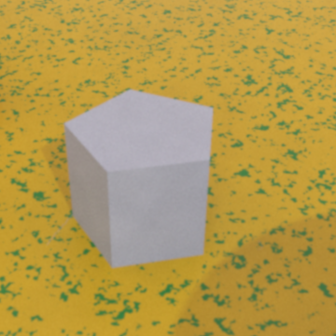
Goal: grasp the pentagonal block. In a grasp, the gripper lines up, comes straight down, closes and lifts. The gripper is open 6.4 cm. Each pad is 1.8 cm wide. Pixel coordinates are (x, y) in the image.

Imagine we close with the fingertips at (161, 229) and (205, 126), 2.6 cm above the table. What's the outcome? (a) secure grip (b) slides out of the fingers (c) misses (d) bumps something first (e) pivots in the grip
a
